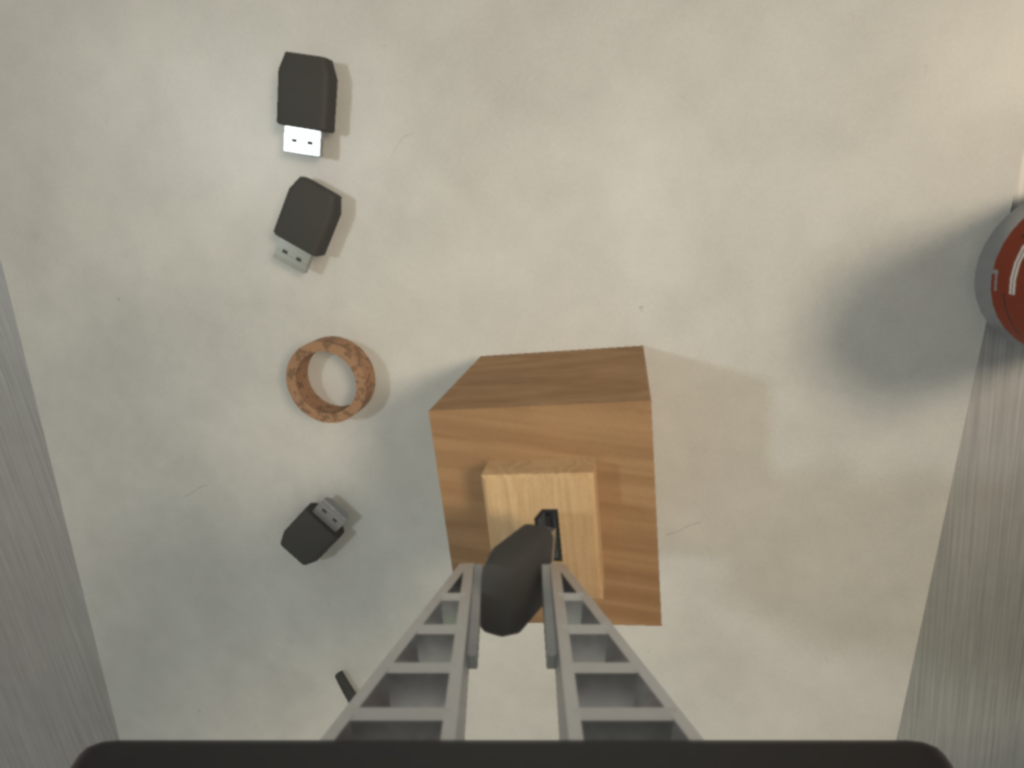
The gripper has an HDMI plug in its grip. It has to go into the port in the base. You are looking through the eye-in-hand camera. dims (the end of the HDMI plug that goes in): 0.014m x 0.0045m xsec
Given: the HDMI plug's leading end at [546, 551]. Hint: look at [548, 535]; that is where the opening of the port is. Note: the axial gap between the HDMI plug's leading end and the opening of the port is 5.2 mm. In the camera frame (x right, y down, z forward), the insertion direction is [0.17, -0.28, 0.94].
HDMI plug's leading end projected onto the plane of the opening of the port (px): [548, 541]
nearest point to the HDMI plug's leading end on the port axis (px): [545, 545]
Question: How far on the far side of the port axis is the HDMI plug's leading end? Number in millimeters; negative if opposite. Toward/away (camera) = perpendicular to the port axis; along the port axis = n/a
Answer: +1.7
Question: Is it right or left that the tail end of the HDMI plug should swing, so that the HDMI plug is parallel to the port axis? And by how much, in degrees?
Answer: 15° right
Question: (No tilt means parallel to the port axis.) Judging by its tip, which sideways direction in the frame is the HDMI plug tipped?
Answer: Right
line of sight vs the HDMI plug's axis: 27°
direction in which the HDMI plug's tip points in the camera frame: [0.39, -0.07, 0.92]
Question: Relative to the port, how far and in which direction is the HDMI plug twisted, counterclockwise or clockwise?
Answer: It's twisted 7° clockwise.
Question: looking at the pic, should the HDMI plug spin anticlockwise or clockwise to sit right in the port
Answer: anticlockwise
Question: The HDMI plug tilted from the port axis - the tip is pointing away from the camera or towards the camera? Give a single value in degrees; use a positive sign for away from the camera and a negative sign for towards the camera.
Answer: +9
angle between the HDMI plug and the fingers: 31°
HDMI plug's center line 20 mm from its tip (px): [518, 578]
